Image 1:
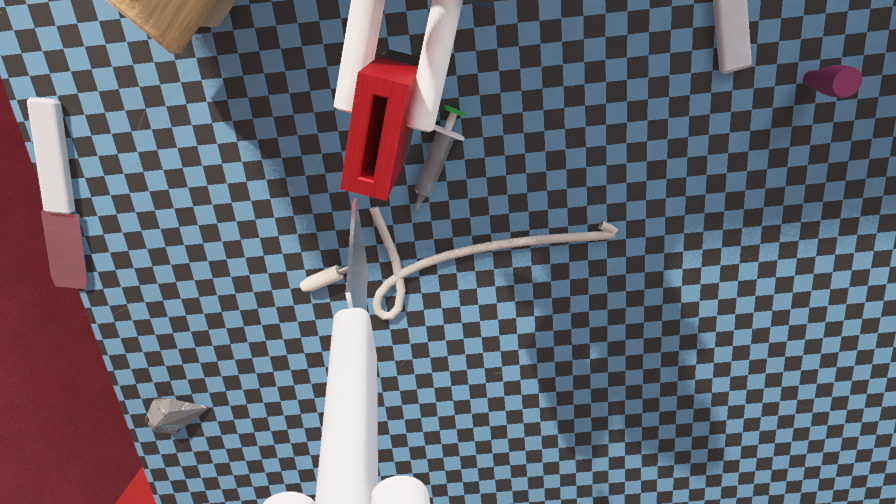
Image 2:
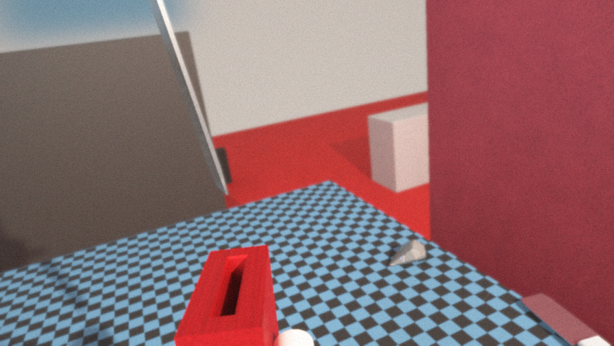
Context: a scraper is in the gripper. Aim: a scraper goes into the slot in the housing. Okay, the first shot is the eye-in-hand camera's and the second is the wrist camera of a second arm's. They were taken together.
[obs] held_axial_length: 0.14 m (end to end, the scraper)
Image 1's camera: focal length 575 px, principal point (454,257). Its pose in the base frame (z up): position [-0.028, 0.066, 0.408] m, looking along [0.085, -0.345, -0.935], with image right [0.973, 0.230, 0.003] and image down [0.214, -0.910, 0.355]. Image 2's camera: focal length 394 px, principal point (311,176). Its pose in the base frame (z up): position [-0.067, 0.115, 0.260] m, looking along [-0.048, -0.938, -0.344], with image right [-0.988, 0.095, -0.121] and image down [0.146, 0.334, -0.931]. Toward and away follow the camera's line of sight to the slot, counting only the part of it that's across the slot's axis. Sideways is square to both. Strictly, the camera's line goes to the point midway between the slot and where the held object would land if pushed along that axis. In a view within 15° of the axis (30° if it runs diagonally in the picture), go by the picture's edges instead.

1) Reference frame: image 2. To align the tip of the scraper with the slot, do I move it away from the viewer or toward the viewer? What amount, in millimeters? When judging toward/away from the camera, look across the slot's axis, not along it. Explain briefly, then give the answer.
Image 2: leading end at (221,189), slot at (231,281)
Image 1: leading end at (360,227), slot at (372,139)
Let g be the gap along the axis, d the offset away from image 2's camera, and s the offset to the right in image 2
s ≈ 1.1 mm
In image 2 it looks 27.7 mm out along the axis: 0.9 g + 0.44 d = 27.7
In image 1 it looks 27.1 mm out along the axis: 0.33 g + 0.78 d + 0.53 s = 27.1
Solving: g = 17.8 mm, d = 26.4 mm
Answer: 26.4 mm toward

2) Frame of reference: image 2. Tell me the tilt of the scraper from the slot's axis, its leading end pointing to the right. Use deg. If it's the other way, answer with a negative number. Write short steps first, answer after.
Leading end at (221,189)
50 mm back along its center line: (163,24)
If it were straight, that would be at (196,17)
The difference has a component of 34.8 px to the left
At about 3.7 px/mm, that's 34.8 / 3.7 = 9.4 mm
Its back end leans asin(9.4 / 50) = 11° that way, so its leading end points to the right
Answer: 11

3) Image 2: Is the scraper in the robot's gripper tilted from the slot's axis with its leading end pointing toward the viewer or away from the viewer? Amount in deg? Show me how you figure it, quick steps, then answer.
If it were straight, the scraper would be seen about 77° from end-on
It's seen about 80° from end-on
Its back end leans 80 - 77 = 3° away from the viewer, so its leading end points toward the viewer
Answer: 3° toward

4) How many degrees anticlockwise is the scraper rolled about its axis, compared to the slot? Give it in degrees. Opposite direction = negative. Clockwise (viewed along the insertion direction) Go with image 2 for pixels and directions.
17
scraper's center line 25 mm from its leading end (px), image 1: (359,265)
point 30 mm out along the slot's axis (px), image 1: (354,166)
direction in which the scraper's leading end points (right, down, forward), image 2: [0.28, 0.94, 0.21]
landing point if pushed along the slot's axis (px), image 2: (229,243)
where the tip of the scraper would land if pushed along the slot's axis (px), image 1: (370,208)
